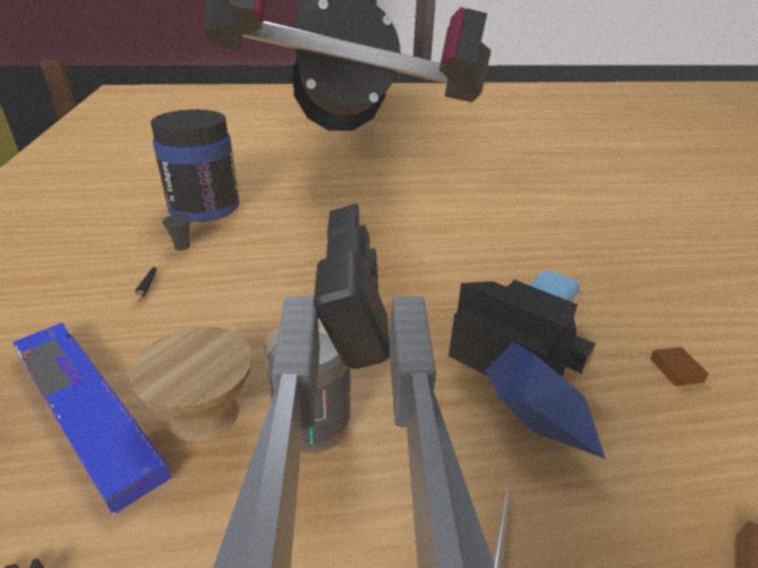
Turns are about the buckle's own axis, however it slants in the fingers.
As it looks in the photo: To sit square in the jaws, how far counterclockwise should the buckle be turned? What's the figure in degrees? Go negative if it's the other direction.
-19
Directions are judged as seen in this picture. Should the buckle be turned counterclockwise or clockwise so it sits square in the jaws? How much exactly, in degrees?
19 degrees clockwise
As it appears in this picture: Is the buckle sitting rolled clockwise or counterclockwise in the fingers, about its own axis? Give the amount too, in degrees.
19 degrees counterclockwise
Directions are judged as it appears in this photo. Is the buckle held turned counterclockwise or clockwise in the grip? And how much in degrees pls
19 degrees counterclockwise
